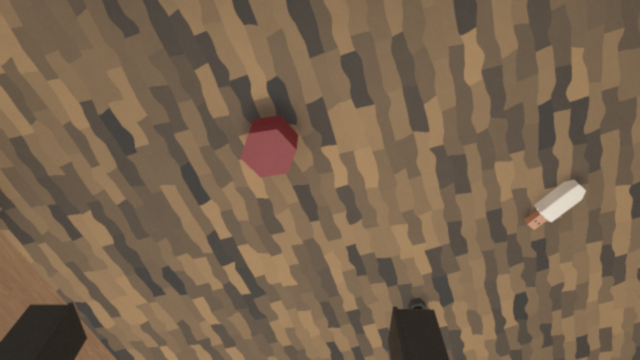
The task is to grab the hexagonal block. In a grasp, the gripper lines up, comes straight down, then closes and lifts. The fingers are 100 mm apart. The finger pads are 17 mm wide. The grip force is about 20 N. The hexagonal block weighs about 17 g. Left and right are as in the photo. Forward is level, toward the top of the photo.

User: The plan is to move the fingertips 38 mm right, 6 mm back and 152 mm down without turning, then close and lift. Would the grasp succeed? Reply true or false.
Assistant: false
